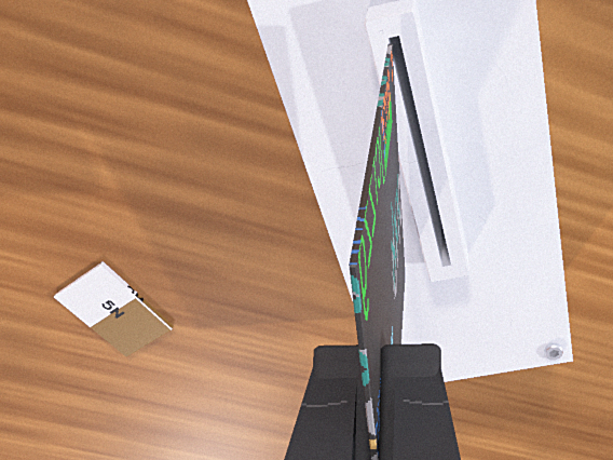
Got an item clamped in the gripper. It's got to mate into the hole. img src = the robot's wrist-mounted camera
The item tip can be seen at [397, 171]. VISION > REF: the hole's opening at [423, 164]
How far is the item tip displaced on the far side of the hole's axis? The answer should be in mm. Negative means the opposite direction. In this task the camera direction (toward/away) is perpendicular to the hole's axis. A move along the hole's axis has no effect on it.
+1
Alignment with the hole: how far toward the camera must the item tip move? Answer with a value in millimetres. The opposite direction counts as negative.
+1
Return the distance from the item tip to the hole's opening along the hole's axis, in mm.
4 mm
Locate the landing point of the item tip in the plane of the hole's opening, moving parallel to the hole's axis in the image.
[398, 164]
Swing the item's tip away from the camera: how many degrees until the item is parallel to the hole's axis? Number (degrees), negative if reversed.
0
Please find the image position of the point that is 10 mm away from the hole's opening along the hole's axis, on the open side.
[422, 183]
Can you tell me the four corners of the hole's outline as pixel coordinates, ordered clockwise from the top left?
[387, 37], [399, 35], [451, 265], [442, 266]
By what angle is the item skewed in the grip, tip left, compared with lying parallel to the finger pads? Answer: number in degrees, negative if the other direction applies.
0
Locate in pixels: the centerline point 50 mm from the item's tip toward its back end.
[386, 293]
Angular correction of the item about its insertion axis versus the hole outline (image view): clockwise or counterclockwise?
counterclockwise
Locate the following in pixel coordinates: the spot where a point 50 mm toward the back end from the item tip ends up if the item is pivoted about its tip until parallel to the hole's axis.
[386, 294]
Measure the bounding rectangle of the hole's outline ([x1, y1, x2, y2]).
[387, 35, 451, 266]
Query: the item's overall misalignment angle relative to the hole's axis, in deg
0°
